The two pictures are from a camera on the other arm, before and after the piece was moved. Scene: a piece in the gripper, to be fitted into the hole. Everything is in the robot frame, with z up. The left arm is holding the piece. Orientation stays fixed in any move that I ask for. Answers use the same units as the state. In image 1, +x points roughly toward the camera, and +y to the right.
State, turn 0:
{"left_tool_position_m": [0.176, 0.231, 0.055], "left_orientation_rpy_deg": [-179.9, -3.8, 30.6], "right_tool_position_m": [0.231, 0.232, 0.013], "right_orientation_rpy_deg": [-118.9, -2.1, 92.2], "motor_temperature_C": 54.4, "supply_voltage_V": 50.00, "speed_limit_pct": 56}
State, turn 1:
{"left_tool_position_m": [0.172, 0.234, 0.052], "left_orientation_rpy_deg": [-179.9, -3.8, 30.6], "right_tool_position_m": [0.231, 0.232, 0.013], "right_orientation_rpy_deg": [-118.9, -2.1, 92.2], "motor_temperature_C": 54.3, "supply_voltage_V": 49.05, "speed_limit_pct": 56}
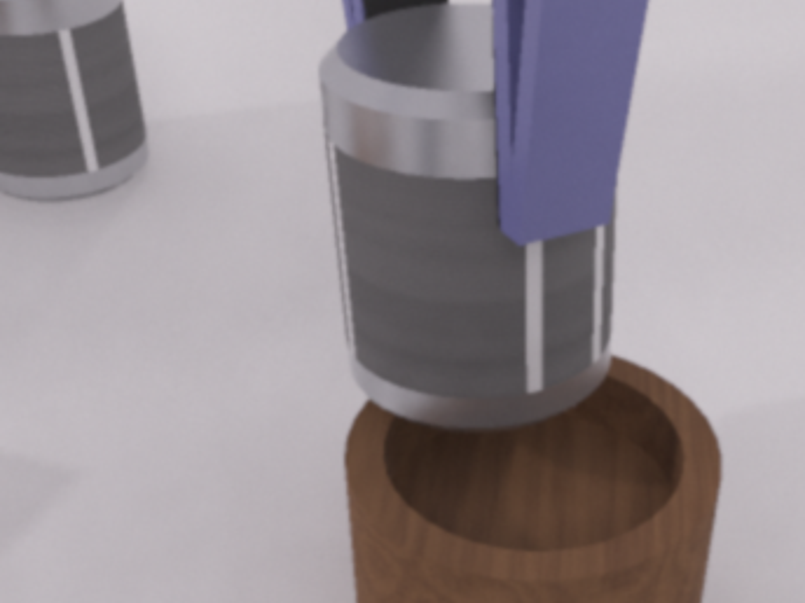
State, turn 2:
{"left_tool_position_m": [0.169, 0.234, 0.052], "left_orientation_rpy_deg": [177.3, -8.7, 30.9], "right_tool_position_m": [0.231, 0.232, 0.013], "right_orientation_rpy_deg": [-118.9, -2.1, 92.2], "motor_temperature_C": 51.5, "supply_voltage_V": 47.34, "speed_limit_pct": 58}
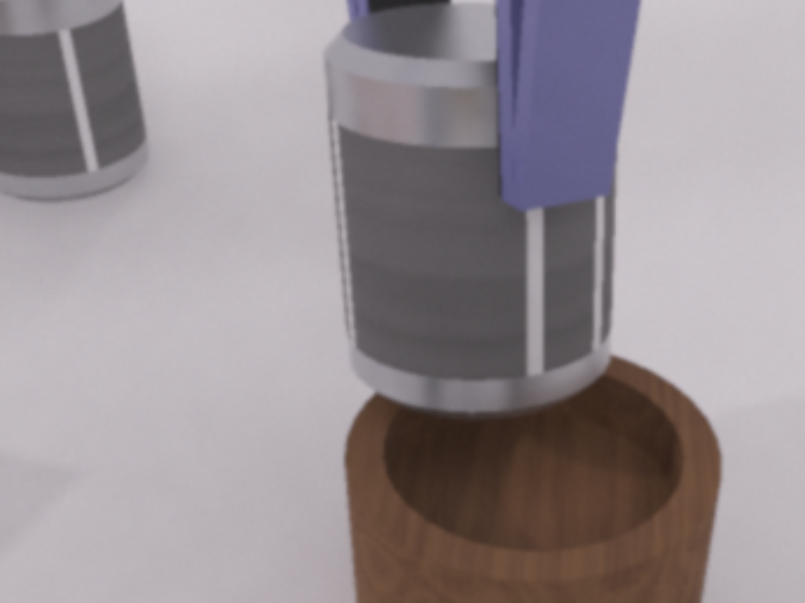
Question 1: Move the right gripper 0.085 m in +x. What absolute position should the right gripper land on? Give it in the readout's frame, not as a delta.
[0.316, 0.232, 0.013]
